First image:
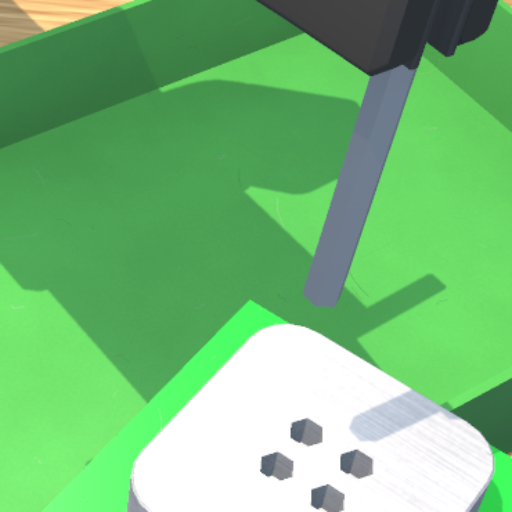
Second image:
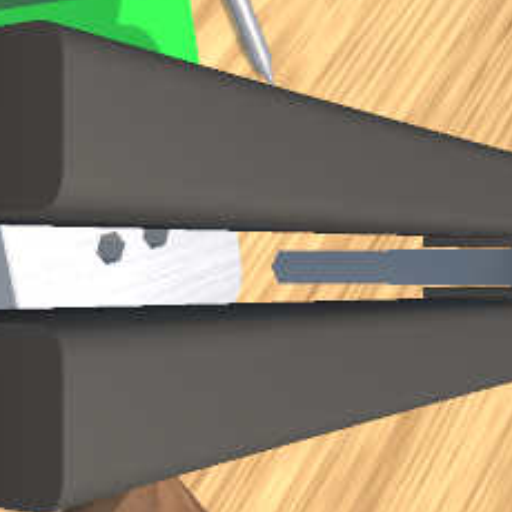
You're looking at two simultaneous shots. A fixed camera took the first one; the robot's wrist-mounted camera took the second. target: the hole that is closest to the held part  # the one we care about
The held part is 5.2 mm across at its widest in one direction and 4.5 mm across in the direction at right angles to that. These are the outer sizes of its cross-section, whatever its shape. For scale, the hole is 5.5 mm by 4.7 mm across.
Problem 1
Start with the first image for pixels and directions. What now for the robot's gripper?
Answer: Swing the held part's tail end 3 deg left and 5 deg closer to the camera, pivoting on its tip. Twist it 17 deg counterclockwise, as seen from its tail end. Move the held part 1.1 mm closer to the camera. Then slide it straight in.
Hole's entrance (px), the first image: [277, 466]
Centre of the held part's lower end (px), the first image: [321, 295]
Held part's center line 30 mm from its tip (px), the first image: [380, 113]
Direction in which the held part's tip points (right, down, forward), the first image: [-0.13, 0.75, 0.65]
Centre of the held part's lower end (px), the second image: [283, 267]
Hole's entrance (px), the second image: [110, 248]
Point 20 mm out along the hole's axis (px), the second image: [200, 262]
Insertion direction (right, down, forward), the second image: [-0.85, -0.11, 0.51]
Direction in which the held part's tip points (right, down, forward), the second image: [-0.85, 0.00, 0.53]
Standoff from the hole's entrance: 37.0 mm
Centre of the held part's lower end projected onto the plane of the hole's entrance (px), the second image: [109, 240]
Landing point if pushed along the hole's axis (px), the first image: [281, 461]

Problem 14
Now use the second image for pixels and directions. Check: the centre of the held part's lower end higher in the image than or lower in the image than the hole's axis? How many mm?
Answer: Higher, 1.1 mm

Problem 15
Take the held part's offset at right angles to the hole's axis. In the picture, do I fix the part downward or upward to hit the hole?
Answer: Fix it downward in the picture.

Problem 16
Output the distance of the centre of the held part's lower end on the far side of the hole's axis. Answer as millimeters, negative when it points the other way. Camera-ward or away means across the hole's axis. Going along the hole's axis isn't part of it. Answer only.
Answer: -0.5
